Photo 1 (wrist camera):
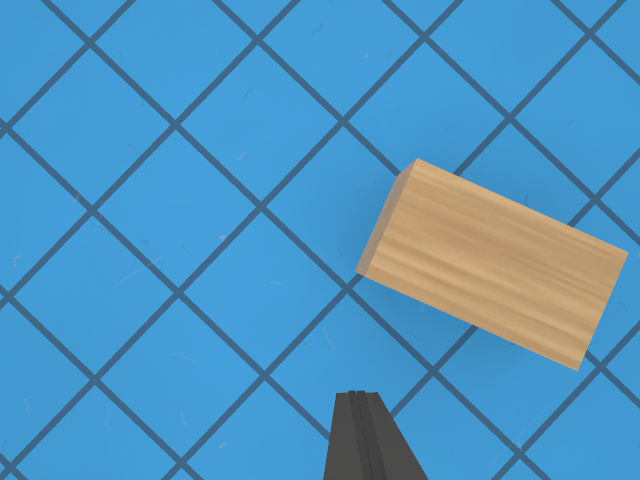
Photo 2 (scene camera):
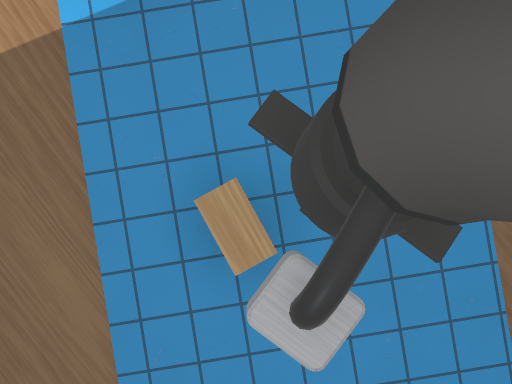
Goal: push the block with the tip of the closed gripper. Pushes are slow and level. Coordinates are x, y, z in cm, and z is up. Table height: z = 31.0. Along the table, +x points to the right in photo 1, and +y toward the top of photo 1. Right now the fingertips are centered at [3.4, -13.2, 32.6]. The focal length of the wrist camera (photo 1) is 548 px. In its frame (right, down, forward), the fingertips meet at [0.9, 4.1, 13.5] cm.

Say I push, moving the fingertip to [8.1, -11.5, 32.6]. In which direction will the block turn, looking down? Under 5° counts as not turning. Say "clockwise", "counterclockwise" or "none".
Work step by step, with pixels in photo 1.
The push goes from [356, 408] to [544, 339].
In photo 1, it goes mostly right.
The center of mass is at [477, 262].
The push's line passes below the center of mass.
Pushing right, below the center of mass, turns it counterclockwise.
Answer: counterclockwise
